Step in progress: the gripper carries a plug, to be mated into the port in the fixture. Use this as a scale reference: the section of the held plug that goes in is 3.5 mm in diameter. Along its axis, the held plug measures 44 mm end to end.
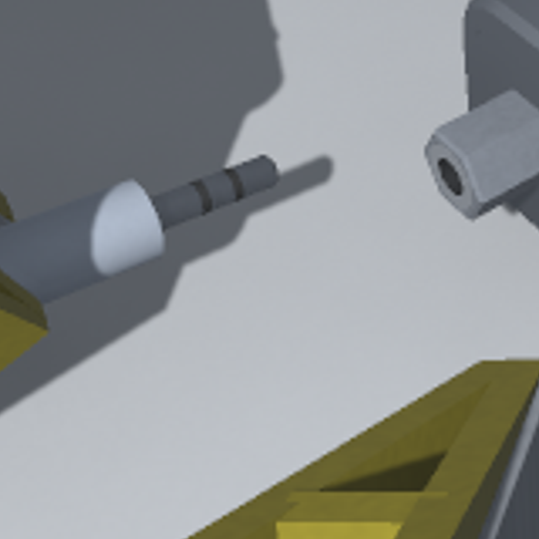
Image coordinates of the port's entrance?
(450, 176)

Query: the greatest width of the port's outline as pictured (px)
42 px

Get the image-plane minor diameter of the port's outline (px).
16 px

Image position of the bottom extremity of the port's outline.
(460, 195)

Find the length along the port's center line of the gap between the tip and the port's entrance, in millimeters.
11 mm

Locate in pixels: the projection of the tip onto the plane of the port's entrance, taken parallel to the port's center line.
(360, 125)

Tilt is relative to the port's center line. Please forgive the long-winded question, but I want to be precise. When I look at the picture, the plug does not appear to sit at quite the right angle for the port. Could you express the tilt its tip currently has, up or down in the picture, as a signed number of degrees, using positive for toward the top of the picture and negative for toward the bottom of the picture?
-5°

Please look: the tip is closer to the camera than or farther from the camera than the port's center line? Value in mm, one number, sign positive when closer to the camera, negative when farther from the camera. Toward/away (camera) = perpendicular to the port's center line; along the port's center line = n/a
-16

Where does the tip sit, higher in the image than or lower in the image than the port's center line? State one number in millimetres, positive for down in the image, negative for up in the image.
-9

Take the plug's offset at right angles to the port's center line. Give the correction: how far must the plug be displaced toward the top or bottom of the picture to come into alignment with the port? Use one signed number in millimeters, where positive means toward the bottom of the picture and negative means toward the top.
+9 mm

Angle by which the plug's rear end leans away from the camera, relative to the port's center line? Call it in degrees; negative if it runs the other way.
-5
